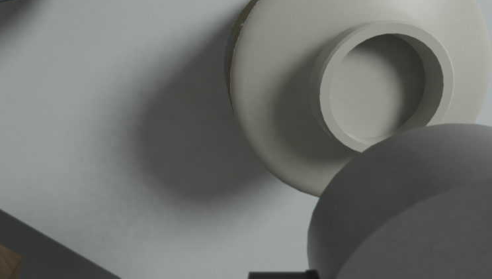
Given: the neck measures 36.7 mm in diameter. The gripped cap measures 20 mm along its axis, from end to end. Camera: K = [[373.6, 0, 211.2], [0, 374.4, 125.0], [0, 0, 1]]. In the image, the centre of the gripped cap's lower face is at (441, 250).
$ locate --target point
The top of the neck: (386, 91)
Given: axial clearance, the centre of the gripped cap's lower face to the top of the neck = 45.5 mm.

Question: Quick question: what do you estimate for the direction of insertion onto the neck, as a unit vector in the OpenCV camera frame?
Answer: [0.00, -0.25, 0.97]
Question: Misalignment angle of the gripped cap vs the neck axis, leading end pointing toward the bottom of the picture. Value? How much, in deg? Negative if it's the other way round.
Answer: 0
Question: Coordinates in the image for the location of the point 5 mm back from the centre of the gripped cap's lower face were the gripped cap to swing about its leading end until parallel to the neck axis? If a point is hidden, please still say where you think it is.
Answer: (462, 269)
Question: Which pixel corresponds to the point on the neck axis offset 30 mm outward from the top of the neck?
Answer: (458, 117)
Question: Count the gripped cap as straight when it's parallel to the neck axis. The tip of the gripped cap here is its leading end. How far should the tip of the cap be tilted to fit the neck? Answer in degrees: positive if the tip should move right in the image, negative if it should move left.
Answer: -10°
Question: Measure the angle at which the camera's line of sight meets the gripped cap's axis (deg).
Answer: 37°
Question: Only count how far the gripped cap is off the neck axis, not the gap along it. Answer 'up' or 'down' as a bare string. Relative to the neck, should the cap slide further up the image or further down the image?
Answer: up
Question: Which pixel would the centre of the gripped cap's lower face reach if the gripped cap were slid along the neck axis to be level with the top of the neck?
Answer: (343, 156)
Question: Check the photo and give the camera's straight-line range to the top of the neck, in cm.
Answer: 11.0 cm
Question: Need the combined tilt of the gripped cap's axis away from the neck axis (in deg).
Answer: 10°
